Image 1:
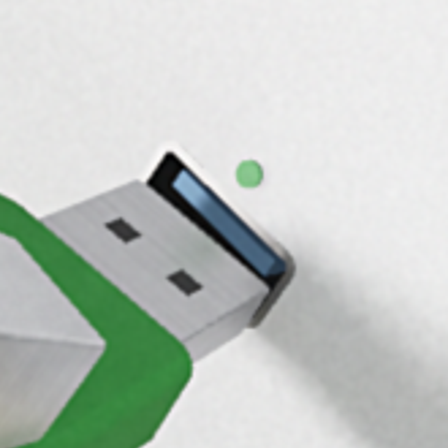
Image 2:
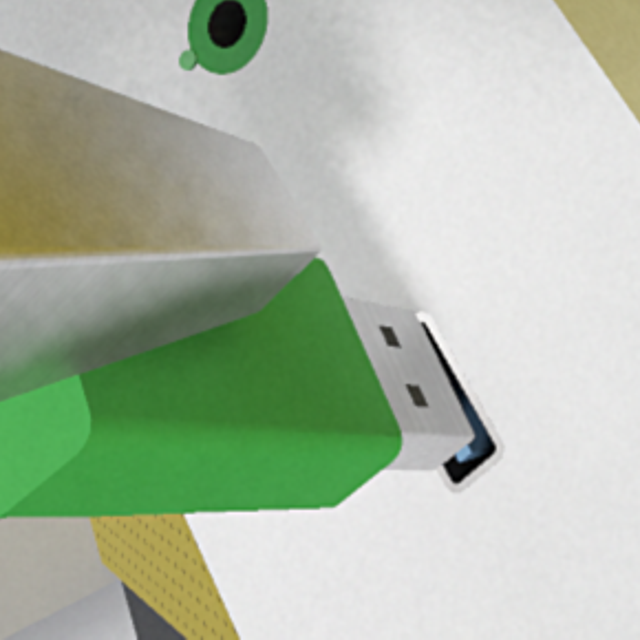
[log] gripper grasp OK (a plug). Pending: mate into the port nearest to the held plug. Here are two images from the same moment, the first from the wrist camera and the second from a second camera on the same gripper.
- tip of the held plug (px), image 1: x=189, y=255
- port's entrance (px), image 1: x=209, y=233
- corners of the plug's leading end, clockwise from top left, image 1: x=138, y=175, x=272, y=287, x=241, y=336, x=110, y=225
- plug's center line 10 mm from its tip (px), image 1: x=95, y=304
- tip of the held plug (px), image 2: x=424, y=388
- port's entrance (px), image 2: x=438, y=400
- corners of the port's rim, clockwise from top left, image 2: x=381, y=354, x=423, y=317, x=499, y=450, x=454, y=487
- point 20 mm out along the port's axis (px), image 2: x=262, y=443
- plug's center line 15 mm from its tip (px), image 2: x=299, y=374
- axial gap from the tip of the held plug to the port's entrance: 2.3 mm
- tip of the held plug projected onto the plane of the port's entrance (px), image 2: x=441, y=384
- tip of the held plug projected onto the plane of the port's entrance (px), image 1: x=210, y=252

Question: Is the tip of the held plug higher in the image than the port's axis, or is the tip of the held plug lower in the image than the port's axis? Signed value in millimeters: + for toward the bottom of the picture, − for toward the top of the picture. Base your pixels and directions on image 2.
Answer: -1.2

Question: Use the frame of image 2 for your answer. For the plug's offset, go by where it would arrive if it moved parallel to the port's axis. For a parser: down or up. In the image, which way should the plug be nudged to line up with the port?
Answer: down

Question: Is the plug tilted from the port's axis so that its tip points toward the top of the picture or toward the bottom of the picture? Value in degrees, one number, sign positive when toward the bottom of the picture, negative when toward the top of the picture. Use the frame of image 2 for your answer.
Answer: +10.4
